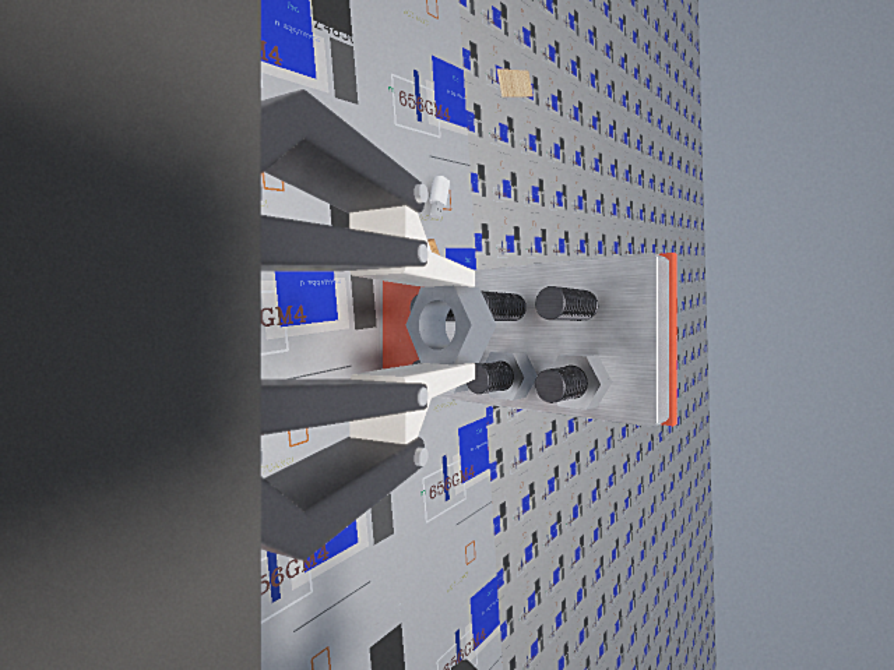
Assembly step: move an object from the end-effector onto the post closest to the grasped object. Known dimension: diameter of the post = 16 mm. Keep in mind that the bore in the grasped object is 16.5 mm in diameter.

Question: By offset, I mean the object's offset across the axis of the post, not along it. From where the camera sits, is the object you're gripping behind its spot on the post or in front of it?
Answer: In front
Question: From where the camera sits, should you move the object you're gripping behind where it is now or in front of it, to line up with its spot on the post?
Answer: Behind
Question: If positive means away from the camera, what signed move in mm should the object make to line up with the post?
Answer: +1.6 mm
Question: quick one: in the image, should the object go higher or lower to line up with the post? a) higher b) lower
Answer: a
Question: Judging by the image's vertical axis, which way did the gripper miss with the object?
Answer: Down
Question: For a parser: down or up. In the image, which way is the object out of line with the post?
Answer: down
